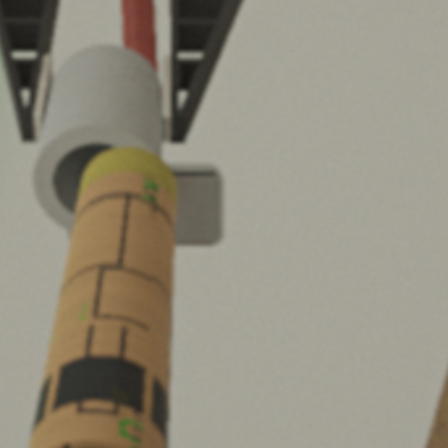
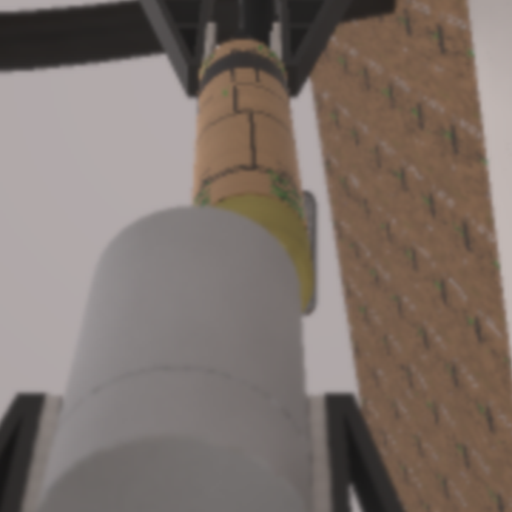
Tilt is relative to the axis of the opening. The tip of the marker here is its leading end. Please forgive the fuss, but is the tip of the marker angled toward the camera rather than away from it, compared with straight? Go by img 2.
Yes

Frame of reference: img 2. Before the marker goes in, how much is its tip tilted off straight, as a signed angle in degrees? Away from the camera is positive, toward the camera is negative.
-2°

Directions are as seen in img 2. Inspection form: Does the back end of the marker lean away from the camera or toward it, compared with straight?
The back end leans 2° away from the camera.

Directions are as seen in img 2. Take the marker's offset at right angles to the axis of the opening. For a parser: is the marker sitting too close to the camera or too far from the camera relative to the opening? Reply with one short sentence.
It is too far from the camera.

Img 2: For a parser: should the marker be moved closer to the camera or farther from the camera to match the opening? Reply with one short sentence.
It should be moved closer to the camera.

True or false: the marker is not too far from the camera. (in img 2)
False

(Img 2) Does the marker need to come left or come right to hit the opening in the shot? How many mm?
Left, 7.6 mm

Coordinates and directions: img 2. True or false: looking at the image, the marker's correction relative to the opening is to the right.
False
